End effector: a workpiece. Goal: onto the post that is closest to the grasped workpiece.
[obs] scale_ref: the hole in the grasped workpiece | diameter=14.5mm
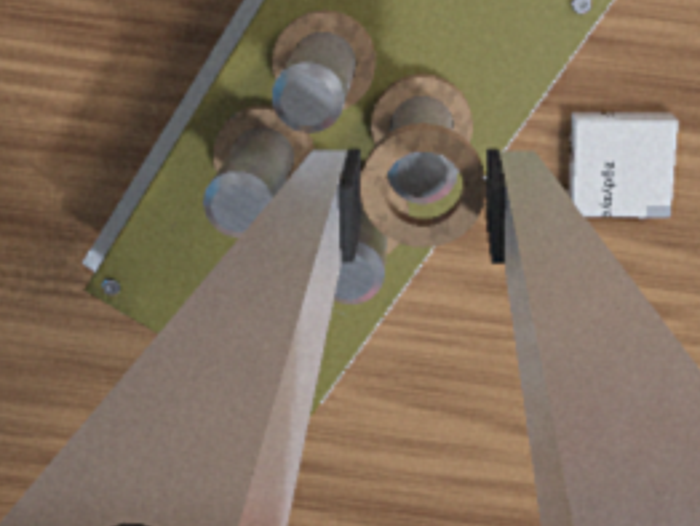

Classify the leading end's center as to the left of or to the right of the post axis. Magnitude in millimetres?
right, 0.3 mm

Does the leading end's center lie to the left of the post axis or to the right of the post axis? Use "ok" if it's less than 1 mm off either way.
ok

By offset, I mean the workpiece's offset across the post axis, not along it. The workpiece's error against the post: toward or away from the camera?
Toward

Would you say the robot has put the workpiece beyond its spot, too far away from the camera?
No

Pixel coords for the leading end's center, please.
(423, 181)

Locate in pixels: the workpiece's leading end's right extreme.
(485, 181)

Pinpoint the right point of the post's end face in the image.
(447, 173)

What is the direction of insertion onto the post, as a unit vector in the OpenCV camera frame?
[0.03, -0.28, 0.96]

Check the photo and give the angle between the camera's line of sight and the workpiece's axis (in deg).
20°

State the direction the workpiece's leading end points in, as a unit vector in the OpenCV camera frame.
[0.04, -0.29, 0.96]

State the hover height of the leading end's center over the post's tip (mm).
8.5 mm

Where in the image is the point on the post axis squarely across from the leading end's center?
(421, 188)

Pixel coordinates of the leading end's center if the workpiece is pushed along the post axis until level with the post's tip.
(423, 167)
